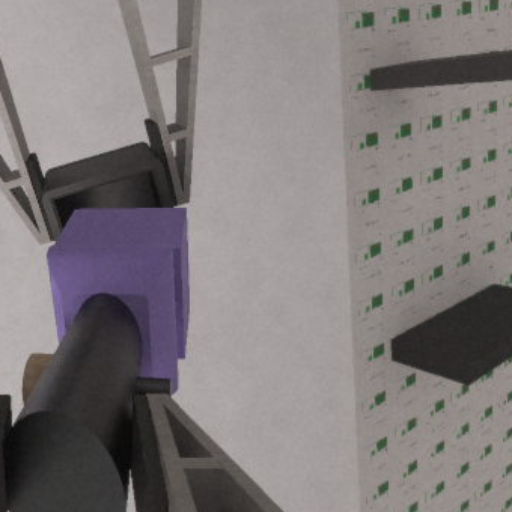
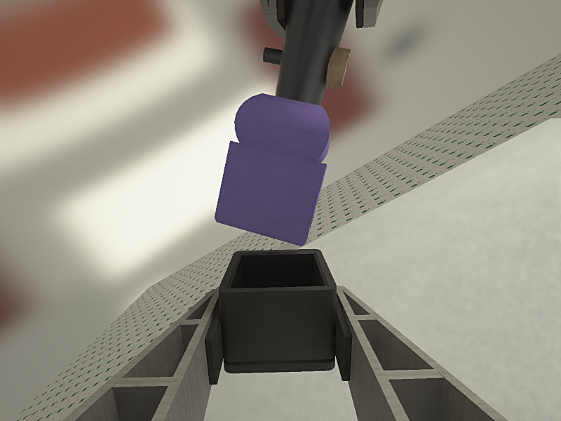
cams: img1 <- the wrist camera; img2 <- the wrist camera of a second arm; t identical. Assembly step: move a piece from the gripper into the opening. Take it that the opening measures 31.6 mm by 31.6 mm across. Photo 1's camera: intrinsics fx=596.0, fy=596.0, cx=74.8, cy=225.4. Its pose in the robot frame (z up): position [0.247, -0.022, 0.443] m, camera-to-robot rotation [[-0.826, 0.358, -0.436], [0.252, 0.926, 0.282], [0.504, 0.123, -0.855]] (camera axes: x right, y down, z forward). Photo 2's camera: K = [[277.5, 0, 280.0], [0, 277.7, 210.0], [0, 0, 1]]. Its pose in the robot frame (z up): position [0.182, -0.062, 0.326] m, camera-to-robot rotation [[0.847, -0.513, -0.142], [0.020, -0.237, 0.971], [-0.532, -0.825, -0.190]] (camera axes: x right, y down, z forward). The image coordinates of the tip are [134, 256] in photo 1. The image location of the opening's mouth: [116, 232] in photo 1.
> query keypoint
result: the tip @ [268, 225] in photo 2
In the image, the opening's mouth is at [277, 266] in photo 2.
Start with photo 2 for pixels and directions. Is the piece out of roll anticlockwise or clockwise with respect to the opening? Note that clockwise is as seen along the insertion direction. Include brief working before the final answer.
Across its tip, its midline runs from [231, 215] to [305, 236]
Matched to the opening, that would run from [229, 216] to [305, 234]
So it's rolled about 11° clockwise
Final answer: clockwise

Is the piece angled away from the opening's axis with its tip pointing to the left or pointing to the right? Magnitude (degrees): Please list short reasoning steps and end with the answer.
Tip at [268, 225]
50 mm back along its center line: [300, 90]
If it were straight, that would be at [263, 85]
The difference has a component of 36.7 px to the right
At about 2.86 px/mm, that's 36.7 / 2.86 = 12.8 mm
Its rear end leans asin(12.8 / 50) = 15° that way, so its tip points to the left
Final answer: left, 15°

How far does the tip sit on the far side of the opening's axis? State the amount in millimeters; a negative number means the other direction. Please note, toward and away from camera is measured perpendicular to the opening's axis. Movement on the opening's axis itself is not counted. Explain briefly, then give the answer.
Photo 2: tip at [268, 225], opening at [277, 266]
Photo 1: tip at [134, 256], opening at [116, 232]
Let g be the gap along the axis, d the offset away from photo 2's camera, and s the offset to the right in photo 2
s ≈ -3.2 mm
In photo 2 it looks 15.5 mm out along the axis: 0.92 g + 0.39 d + 0.01 s = 15.5
In photo 1 it looks 7.9 mm out along the axis: 0.35 g + 0.94 d + 0.05 s = 7.9
Solving: g = 15.7 mm, d = 2.7 mm
Final answer: 2.7

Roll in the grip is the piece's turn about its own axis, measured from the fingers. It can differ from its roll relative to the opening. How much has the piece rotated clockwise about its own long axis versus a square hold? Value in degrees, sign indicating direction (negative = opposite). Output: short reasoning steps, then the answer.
Across its tip, its midline runs from [231, 215] to [305, 236]
Square in the fingers, that would run from [233, 214] to [305, 237]
So it's rolled about 6° anticlockwise
Final answer: -6

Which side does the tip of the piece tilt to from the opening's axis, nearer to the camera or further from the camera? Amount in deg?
nearer, 1°
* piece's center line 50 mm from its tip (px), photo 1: [103, 358]
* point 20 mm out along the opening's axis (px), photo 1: [122, 256]
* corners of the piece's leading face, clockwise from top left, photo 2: [216, 222], [243, 210], [308, 228], [302, 246]
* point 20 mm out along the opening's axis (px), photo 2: [276, 215]
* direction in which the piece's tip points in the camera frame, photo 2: [-0.24, 0.96, 0.17]
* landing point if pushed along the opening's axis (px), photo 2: [269, 264]
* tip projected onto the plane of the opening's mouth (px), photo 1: [128, 237]
